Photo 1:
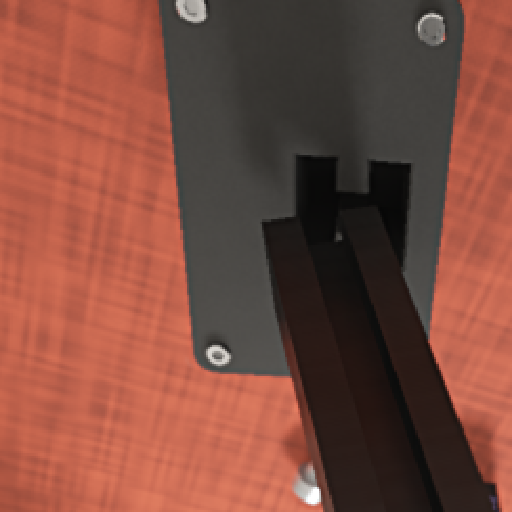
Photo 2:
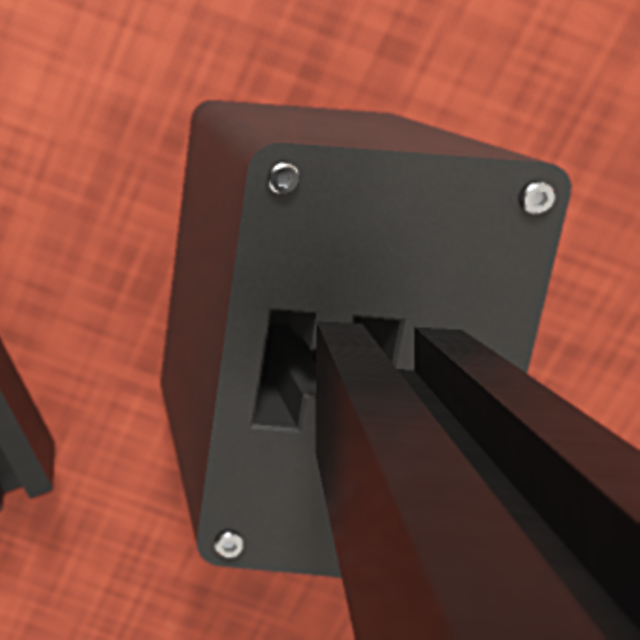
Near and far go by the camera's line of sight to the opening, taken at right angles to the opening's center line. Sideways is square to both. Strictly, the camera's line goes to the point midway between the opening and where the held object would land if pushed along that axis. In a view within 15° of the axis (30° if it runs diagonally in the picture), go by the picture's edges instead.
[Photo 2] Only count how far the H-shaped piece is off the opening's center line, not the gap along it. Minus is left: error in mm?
6.0 mm
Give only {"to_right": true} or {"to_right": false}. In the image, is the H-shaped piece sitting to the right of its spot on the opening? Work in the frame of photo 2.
{"to_right": true}
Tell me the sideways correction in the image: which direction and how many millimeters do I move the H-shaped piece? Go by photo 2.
Left, 6.0 mm
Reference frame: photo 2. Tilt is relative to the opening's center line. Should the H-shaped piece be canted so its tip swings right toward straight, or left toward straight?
Left
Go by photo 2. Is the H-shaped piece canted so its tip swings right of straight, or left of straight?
Right
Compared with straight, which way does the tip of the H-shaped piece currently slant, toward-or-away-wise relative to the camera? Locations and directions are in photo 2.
Away from the camera
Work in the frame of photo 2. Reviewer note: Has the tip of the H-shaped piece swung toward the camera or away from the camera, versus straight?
The tip has swung 19° away from the camera.
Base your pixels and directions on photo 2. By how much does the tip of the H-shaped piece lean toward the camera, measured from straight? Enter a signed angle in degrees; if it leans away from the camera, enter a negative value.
-19°
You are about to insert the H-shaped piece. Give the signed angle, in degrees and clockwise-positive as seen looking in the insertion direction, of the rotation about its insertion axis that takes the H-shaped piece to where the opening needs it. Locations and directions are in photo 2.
+5°
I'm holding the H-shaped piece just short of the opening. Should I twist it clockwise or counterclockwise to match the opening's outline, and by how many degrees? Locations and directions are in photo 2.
Clockwise, 5 degrees.
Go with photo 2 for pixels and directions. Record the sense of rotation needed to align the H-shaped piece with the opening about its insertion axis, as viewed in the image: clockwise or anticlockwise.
clockwise
